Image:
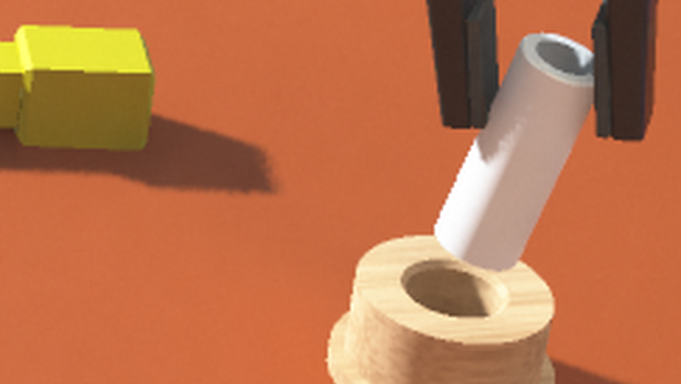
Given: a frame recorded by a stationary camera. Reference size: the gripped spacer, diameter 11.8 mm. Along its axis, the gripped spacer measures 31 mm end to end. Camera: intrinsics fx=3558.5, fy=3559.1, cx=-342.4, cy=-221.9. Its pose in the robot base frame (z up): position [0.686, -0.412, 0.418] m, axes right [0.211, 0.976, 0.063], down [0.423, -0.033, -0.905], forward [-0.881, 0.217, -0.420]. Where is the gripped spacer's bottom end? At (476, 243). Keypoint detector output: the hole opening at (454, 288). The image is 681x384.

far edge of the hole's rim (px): (459, 264)
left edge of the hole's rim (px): (407, 278)
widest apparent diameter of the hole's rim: 96 px
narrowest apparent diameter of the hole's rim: 49 px
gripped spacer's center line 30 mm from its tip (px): (560, 65)
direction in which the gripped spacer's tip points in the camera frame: [-0.26, 0.84, 0.47]
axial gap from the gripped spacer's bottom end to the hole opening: 9.6 mm
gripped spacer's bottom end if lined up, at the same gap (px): (465, 229)
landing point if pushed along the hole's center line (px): (465, 303)
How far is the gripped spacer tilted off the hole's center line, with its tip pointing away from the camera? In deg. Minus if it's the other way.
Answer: 1
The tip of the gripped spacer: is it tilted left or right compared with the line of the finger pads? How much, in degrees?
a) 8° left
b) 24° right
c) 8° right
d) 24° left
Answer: d
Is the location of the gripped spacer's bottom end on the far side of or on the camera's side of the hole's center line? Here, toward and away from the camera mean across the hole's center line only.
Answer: camera's side
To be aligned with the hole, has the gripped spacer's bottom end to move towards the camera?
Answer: no
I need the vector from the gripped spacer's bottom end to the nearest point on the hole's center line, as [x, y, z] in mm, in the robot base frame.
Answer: [-3.6, 0.0, 0.0]
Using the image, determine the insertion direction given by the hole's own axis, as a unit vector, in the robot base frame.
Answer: [0.00, 0.00, -1.00]
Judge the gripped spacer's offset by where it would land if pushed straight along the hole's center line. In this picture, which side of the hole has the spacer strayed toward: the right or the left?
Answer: It has strayed toward the right.
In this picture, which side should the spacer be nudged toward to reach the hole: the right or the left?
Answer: It should be nudged toward the left.
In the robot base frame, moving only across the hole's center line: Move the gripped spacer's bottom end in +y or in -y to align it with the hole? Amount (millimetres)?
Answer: 0.0 mm
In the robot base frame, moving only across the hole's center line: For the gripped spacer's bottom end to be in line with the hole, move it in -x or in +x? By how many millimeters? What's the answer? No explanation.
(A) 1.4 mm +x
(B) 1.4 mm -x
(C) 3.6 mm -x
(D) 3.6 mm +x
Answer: C
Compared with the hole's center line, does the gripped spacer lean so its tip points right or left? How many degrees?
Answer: left, 12°
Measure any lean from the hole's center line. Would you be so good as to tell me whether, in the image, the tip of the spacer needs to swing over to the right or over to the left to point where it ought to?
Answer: It needs to swing 12° over to the right.
